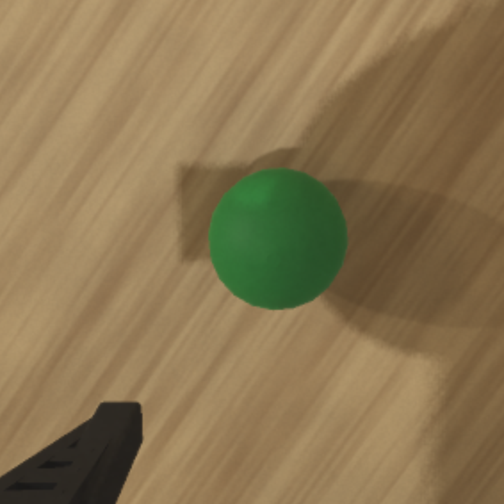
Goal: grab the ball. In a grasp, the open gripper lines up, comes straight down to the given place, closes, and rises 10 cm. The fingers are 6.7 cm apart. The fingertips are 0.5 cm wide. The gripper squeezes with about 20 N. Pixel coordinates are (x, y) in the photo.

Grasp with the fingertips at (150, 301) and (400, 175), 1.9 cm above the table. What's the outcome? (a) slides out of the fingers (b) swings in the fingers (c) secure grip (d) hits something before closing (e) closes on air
c
